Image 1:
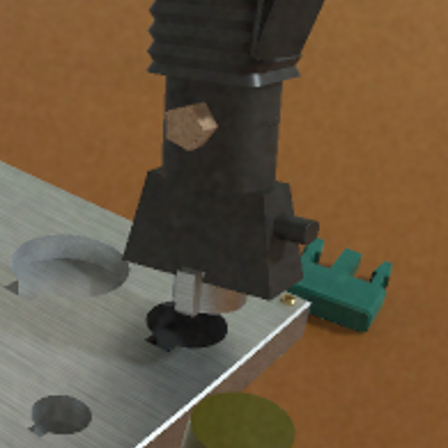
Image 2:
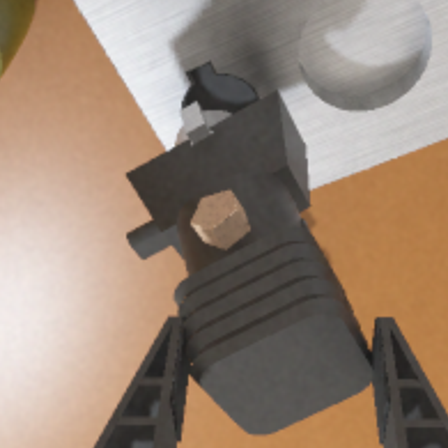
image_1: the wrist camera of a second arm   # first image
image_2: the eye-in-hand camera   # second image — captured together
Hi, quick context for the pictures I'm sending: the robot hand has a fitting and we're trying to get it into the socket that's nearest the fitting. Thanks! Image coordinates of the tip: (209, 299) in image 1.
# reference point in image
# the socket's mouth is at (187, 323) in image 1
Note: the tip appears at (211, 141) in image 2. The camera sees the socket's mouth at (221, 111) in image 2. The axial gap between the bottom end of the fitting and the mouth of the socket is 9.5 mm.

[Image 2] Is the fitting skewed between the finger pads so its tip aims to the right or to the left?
left

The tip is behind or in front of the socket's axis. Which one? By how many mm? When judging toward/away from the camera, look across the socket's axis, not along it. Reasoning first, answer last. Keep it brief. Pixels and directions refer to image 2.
Image 2: tip at (211, 141), socket at (221, 111)
Image 1: tip at (209, 299), socket at (187, 323)
Let g be the gap along the axis, d the offset away from image 2's camera, and s the offset to the right in image 2
s ≈ -2.9 mm
In image 2 it looks 8.3 mm out along the axis: 0.49 g + 0.87 d + 0.01 s = 8.3
In image 1 it looks 7.8 mm out along the axis: 0.82 g + 0.32 d + 0.47 s = 7.8
Solving: g = 9.5 mm, d = 4.2 mm
Answer: behind, 4.2 mm

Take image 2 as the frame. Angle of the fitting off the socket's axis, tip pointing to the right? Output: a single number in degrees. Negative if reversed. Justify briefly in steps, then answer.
Tip at (211, 141)
50 mm back along its center line: (249, 255)
If it were straight, that would be at (207, 253)
The difference has a component of 41.7 px to the right
At about 4.17 px/mm, that's 41.7 / 4.17 = 10.0 mm
Its tail end leans asin(10.0 / 50) = 12° that way, so its tip points to the left
Answer: -12

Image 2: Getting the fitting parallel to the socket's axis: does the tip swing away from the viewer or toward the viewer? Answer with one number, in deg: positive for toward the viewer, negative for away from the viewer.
-2
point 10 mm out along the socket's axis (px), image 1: (191, 295)
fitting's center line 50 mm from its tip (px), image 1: (221, 127)
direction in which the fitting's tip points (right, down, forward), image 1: [-0.03, 0.97, 0.26]
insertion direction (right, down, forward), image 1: [-0.09, 0.90, 0.44]
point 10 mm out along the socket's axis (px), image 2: (221, 129)
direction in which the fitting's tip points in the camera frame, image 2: [-0.23, -0.71, 0.67]
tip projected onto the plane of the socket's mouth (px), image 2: (211, 124)
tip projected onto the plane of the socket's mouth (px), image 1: (204, 326)

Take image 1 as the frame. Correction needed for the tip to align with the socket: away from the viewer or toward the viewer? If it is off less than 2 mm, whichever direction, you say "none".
none
